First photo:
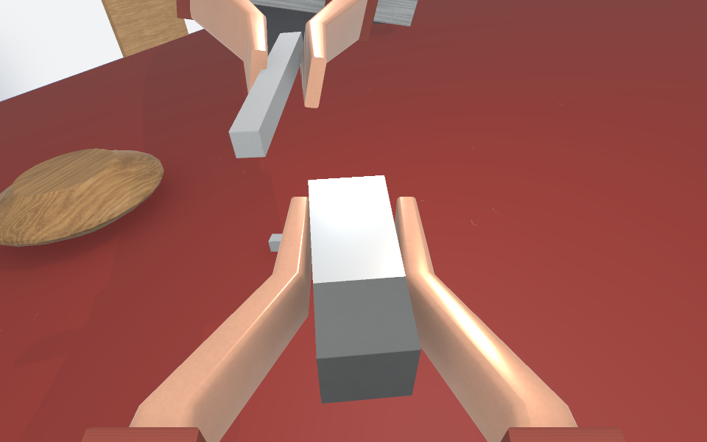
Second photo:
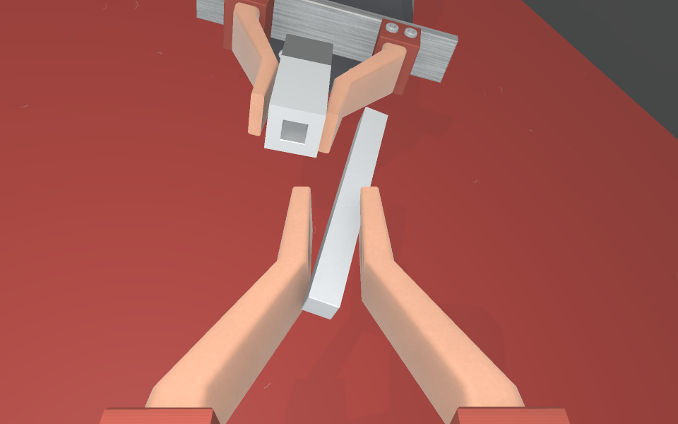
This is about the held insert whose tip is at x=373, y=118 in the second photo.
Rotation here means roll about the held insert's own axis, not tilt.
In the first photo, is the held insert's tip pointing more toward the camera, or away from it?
Toward
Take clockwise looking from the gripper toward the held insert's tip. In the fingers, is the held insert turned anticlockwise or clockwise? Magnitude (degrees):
Clockwise, 16°
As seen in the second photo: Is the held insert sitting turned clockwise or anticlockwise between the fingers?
Clockwise
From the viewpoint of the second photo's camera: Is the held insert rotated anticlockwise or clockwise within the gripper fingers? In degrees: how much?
Clockwise, 16°
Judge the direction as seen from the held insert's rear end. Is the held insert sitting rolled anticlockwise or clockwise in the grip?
Clockwise
